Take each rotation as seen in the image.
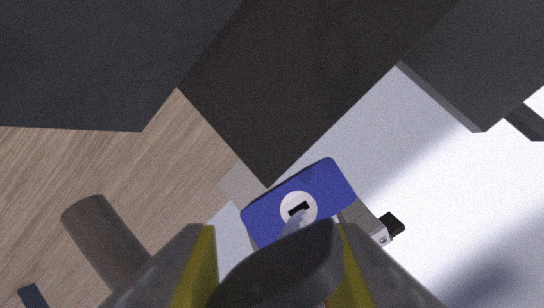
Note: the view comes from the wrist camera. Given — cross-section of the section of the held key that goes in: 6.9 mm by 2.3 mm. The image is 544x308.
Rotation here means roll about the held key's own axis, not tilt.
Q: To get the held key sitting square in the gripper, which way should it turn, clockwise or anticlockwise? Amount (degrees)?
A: clockwise, 31 degrees
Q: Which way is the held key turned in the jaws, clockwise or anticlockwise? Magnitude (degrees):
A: anticlockwise, 31 degrees
